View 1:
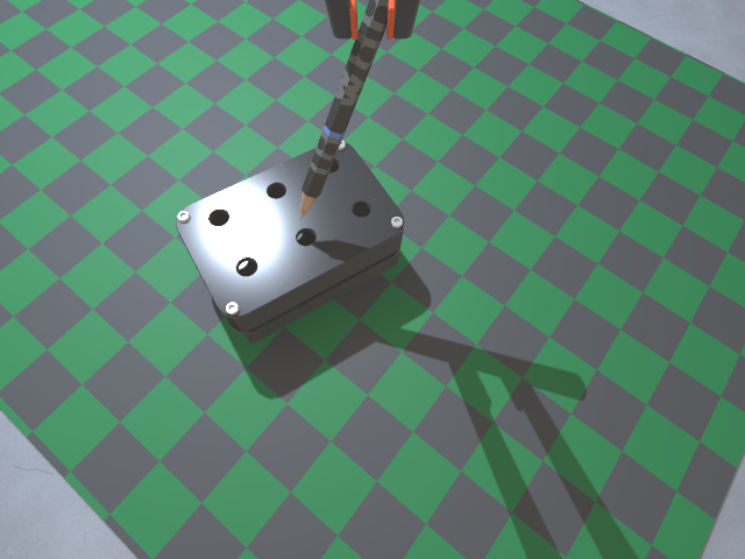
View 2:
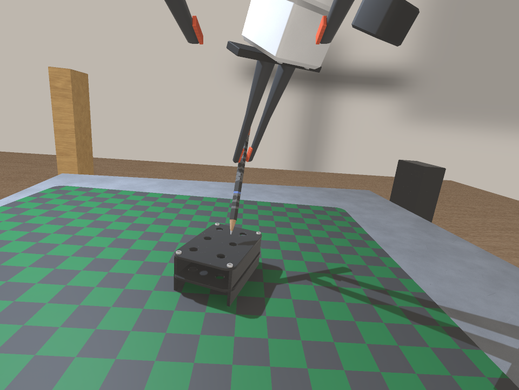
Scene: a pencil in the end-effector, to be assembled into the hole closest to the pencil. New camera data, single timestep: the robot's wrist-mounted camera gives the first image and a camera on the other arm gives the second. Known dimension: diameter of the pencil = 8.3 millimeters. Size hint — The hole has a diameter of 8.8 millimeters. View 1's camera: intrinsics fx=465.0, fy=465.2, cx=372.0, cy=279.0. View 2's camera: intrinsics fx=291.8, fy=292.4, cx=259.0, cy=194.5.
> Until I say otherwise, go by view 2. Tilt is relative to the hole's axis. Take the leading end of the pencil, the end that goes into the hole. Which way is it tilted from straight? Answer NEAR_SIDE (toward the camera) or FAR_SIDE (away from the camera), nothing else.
NEAR_SIDE

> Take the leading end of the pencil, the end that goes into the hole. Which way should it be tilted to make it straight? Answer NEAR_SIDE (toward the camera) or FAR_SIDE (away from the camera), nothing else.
FAR_SIDE

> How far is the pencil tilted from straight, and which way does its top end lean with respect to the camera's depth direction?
29 degrees, top end away from the camera

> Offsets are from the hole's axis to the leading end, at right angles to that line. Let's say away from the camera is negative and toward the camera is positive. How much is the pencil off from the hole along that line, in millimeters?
-1 mm

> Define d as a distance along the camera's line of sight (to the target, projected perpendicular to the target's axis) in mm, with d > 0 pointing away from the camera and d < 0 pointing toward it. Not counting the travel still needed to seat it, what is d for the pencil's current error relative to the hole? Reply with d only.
1

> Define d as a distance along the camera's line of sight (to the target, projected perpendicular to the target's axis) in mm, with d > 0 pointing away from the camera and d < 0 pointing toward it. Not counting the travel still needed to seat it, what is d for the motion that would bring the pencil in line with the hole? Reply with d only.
-1

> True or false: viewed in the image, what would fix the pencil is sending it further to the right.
True

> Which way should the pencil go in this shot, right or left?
It should go right.

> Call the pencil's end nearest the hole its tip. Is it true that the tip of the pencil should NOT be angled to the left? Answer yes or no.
yes

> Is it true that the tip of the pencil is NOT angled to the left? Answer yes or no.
no
